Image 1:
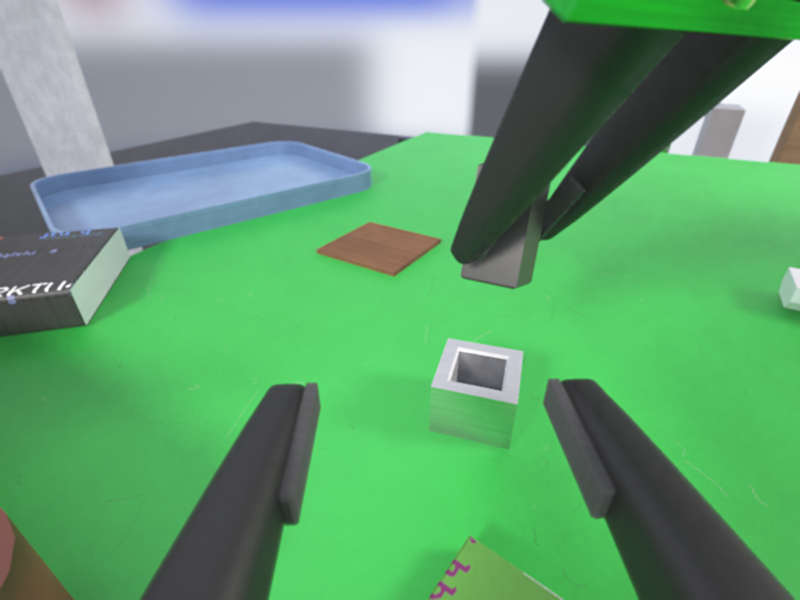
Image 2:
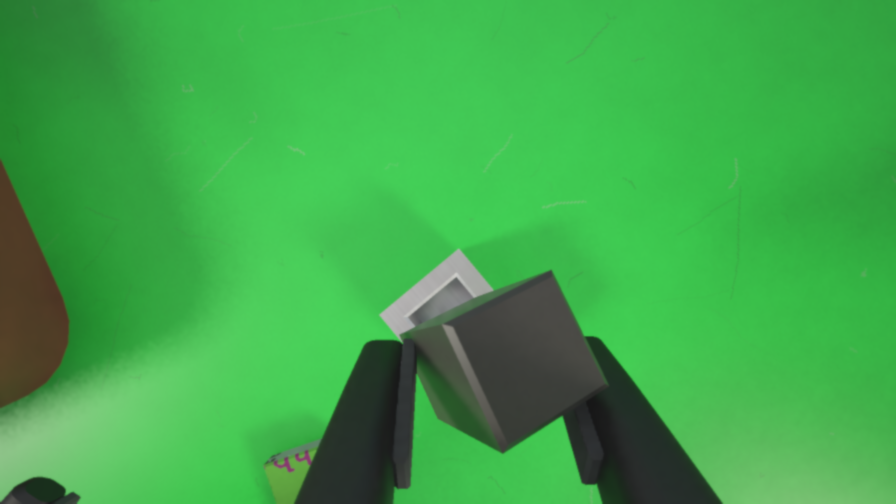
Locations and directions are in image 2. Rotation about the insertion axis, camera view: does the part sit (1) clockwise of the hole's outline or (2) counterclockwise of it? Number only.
1
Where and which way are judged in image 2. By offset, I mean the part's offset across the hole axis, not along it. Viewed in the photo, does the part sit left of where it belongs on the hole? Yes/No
No
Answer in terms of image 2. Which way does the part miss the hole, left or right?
right
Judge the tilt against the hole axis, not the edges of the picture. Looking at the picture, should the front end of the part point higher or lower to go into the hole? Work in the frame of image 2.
higher
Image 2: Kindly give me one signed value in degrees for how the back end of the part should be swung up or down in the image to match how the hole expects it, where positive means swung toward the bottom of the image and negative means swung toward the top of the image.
+11°
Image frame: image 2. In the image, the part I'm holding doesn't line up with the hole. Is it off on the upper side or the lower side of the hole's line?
lower
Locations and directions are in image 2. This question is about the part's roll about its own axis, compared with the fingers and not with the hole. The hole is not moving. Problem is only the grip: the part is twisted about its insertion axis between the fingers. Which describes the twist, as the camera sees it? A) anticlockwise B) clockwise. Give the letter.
A
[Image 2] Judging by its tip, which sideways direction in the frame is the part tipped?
Left
